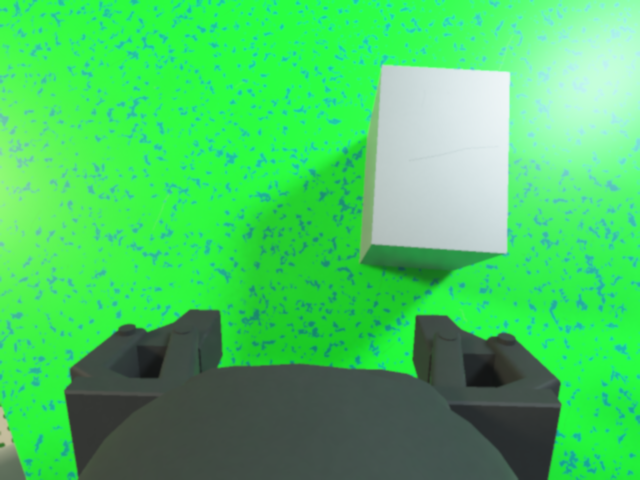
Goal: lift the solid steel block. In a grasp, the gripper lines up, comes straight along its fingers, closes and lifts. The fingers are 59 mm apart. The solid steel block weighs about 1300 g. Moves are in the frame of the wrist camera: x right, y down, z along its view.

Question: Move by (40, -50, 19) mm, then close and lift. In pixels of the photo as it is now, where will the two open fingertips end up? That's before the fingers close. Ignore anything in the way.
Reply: (348, 180) and (519, 182)

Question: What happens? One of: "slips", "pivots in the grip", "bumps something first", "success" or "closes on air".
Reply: success

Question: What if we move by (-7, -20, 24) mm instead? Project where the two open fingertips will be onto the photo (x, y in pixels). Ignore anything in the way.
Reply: (217, 264) and (381, 267)

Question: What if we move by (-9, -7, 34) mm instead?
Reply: (216, 296) and (372, 300)

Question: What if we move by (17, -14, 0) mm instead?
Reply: (276, 288) and (468, 292)

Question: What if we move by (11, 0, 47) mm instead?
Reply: (271, 310) and (416, 314)

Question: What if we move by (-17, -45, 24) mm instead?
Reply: (189, 195) and (353, 197)

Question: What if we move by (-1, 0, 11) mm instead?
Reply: (226, 327) and (405, 331)

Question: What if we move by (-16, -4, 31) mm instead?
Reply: (197, 307) and (354, 311)
